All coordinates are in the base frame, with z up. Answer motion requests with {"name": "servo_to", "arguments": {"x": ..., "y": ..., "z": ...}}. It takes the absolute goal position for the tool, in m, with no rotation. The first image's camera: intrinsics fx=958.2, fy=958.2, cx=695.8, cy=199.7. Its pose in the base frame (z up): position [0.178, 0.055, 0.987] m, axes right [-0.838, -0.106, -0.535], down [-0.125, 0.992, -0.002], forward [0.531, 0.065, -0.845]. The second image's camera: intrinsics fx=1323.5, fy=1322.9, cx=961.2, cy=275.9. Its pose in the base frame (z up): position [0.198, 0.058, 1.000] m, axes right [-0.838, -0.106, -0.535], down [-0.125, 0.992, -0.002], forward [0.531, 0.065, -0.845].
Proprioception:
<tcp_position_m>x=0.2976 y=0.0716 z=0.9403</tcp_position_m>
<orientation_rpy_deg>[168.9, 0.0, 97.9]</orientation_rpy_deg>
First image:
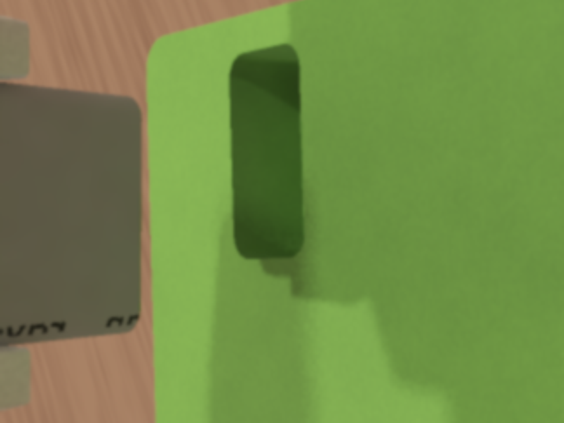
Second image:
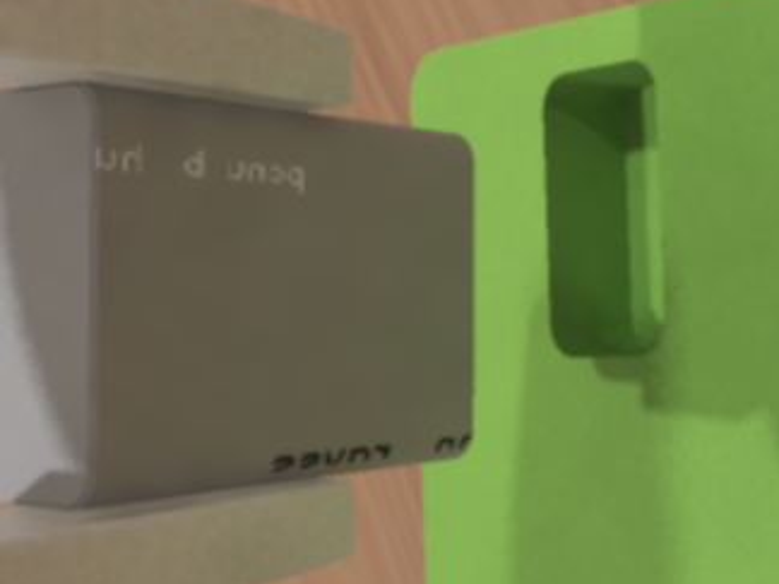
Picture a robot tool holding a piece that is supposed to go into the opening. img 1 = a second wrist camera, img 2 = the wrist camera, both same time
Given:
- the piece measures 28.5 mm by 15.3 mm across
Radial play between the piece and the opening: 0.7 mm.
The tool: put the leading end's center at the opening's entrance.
{"name": "servo_to", "arguments": {"x": 0.2989, "y": 0.0632, "z": 0.9187}}
